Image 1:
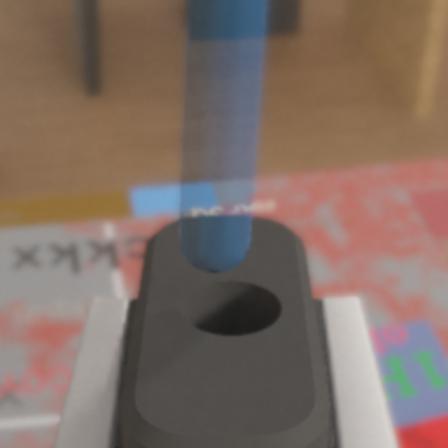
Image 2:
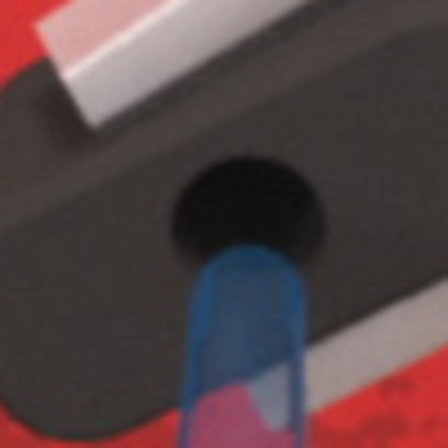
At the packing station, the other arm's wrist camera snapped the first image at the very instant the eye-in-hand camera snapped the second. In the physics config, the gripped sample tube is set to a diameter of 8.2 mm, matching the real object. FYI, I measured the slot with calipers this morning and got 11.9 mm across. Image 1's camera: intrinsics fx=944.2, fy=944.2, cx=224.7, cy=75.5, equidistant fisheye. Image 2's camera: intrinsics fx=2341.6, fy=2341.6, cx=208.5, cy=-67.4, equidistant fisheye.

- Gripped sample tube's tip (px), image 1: (212, 266)
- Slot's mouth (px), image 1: (231, 307)
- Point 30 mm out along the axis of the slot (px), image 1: (232, 67)
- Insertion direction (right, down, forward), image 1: [0.00, 0.94, 0.33]
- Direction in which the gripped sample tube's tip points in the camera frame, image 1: [-0.05, 0.94, 0.33]
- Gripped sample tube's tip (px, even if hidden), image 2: (249, 284)
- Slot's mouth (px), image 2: (248, 228)
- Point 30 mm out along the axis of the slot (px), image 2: (253, 401)
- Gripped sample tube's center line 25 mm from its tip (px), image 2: (242, 420)
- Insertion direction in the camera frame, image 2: [0.01, -0.25, 0.97]
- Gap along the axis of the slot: 5 mm
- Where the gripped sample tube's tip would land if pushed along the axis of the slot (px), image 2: (248, 258)
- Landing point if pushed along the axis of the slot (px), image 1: (213, 302)

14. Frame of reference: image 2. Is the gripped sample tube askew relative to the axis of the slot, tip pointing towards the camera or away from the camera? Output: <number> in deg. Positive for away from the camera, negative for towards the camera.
2.6

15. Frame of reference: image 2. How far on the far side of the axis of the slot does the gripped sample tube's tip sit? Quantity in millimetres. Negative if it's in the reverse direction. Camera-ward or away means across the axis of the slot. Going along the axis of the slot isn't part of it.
2

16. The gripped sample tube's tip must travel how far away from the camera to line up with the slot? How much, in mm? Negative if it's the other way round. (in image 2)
-2

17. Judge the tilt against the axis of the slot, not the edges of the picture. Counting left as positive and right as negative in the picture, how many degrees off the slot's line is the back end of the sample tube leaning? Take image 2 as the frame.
1.5°

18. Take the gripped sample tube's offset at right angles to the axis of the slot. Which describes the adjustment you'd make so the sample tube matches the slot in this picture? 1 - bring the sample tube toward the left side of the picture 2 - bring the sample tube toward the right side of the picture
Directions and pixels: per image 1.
2

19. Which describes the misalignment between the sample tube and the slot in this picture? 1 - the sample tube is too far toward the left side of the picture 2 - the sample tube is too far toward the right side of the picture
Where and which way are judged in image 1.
1
